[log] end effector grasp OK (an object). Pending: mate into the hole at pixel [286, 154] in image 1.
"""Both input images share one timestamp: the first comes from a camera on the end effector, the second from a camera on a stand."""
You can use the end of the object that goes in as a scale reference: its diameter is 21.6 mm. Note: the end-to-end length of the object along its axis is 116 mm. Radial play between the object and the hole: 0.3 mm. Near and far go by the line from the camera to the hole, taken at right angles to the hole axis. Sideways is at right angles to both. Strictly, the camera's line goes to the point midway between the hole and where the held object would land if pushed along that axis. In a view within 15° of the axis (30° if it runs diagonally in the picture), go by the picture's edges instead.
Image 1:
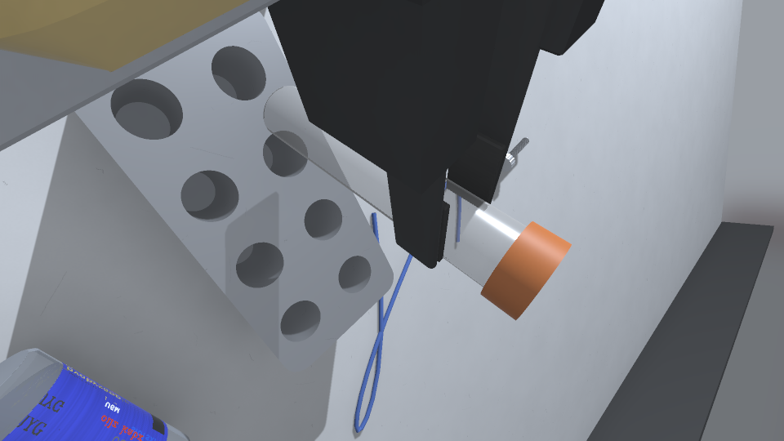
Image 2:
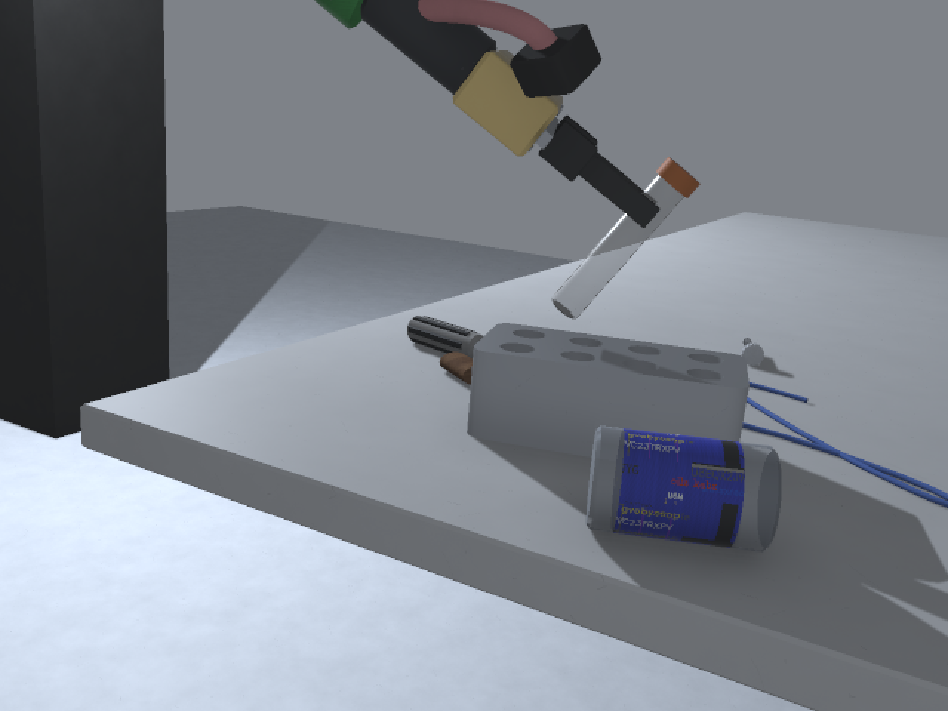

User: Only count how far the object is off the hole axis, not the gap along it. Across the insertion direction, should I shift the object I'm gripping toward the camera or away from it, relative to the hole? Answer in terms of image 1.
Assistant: I should shift it away from the camera.

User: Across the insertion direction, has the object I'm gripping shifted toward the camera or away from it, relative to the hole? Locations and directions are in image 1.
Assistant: It has shifted toward the camera.

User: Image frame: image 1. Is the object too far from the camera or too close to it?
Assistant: Too close to the camera, by 1.9 mm.

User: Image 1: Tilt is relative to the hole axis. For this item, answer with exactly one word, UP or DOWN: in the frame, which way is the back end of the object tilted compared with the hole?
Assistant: DOWN

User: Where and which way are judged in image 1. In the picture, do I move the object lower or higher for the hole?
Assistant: Move it lower in the picture.

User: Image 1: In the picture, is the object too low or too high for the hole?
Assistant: It's too high in the picture.

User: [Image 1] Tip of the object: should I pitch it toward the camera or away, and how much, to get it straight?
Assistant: Away, 10°

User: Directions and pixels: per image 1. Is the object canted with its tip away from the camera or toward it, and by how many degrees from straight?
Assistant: Tip toward the camera, 10°
